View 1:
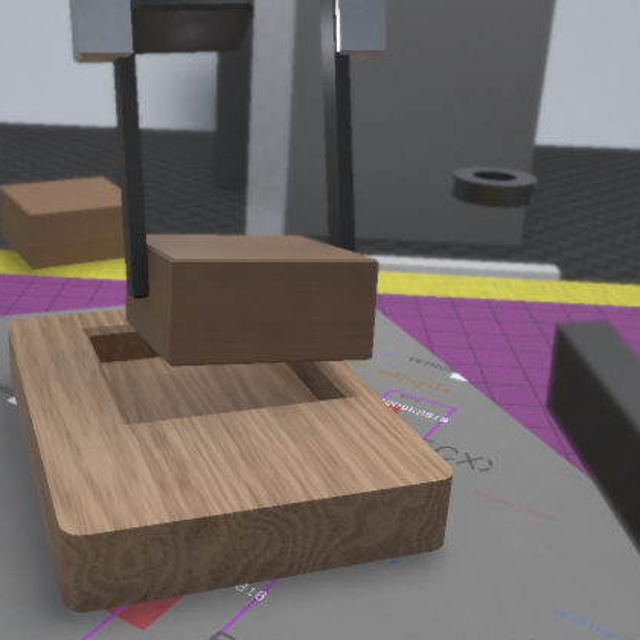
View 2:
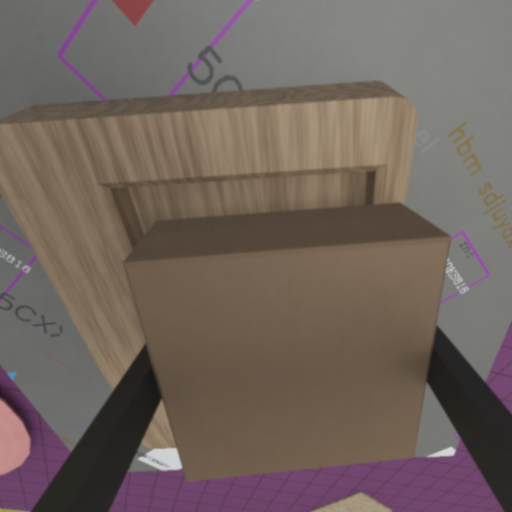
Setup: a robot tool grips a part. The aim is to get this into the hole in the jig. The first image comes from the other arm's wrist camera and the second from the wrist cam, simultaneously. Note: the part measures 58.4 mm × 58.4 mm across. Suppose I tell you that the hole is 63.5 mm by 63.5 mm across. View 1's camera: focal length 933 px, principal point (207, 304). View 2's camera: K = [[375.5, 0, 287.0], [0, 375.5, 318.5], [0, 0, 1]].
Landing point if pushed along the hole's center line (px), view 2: (286, 300)
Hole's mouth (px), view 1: (209, 360)
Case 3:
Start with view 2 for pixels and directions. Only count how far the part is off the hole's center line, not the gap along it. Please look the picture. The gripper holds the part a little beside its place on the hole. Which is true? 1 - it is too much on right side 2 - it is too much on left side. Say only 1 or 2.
1
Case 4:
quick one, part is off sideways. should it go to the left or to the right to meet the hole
to the left
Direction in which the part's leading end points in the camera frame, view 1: [-0.04, 0.98, 0.18]
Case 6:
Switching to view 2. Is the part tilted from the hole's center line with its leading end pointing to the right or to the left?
Left
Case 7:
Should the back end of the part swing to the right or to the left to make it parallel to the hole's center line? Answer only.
Left
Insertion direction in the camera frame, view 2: [-0.02, -0.65, 0.76]
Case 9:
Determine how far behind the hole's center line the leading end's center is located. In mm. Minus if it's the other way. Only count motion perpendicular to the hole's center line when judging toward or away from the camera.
2.7
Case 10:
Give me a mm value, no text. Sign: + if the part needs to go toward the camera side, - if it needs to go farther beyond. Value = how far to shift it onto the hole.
2.7
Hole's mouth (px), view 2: (256, 292)
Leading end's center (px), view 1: (240, 340)
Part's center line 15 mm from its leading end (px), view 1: (242, 290)
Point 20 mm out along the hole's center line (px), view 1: (211, 298)
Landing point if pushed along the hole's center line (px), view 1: (239, 361)
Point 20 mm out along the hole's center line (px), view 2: (253, 340)
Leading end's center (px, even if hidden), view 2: (286, 315)
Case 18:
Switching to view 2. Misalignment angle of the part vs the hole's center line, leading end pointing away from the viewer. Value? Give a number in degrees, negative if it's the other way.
10.5
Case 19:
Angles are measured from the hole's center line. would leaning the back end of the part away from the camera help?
yes
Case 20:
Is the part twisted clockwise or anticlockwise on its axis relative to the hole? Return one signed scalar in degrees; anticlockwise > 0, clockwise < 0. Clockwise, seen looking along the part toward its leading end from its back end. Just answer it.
-0.8
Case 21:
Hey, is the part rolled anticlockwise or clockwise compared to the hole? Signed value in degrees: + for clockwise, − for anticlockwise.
0.8
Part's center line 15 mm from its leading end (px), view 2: (291, 345)
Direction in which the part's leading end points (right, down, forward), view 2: [-0.08, -0.50, 0.86]
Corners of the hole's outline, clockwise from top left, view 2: (107, 191), (377, 173), (359, 361), (175, 372)
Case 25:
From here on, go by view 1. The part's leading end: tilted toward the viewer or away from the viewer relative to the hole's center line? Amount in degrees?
10.9° toward
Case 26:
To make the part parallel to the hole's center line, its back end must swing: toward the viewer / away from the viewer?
Toward
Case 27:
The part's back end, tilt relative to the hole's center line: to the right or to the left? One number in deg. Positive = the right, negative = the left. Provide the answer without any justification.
0.7
